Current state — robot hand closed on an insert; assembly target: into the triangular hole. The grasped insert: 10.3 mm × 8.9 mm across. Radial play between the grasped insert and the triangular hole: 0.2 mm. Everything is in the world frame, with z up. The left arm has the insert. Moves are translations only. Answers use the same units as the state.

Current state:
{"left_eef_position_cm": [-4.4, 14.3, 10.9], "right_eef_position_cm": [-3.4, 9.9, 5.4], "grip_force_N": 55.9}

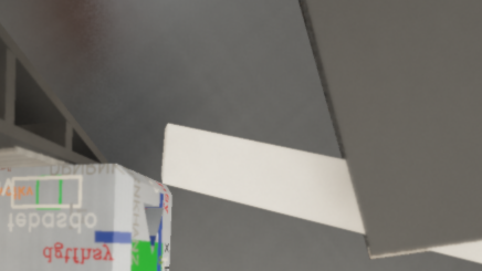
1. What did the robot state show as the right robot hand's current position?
[-3.4, 9.9, 5.4]
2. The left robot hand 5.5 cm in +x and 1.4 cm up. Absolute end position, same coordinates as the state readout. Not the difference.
[1.1, 14.3, 12.3]
